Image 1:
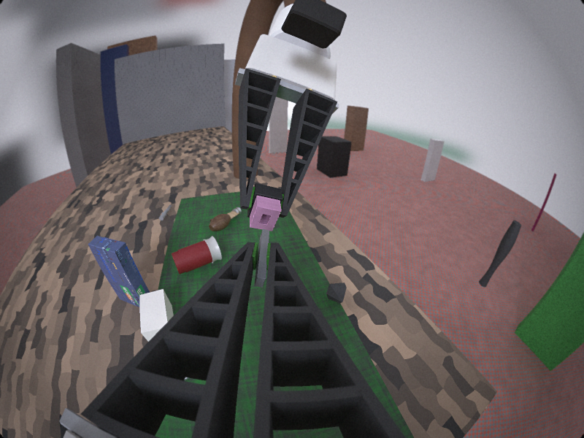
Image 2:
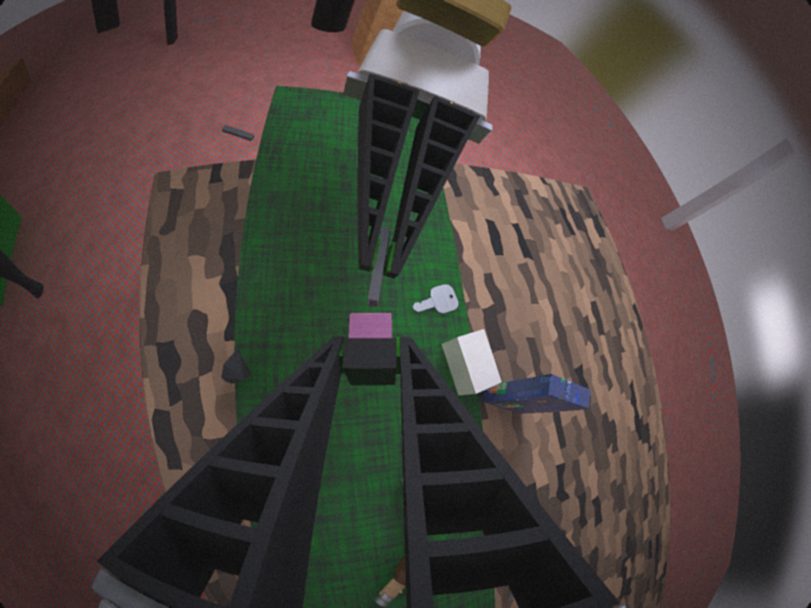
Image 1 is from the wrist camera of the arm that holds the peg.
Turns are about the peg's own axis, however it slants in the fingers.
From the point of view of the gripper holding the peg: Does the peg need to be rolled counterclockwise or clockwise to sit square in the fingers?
Counterclockwise
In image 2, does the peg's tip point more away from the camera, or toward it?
Toward
